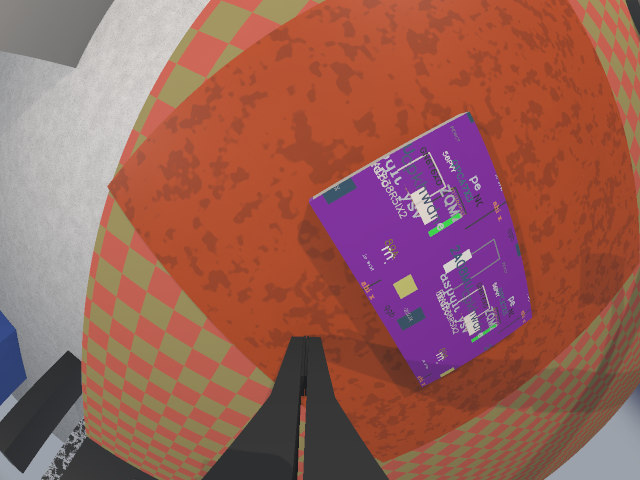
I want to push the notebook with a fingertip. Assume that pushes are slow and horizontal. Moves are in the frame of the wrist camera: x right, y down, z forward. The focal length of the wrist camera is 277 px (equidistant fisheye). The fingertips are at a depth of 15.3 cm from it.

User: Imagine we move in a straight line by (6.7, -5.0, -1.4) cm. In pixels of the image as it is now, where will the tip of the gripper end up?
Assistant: (431, 260)

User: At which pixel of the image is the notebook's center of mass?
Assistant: (448, 270)

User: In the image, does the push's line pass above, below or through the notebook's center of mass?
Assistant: Above it

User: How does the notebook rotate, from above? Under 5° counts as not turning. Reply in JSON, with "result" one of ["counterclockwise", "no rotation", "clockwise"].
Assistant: {"result": "clockwise"}

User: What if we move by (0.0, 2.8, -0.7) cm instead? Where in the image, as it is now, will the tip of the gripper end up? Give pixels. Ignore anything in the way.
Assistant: (306, 391)

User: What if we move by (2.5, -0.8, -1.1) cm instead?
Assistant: (351, 339)
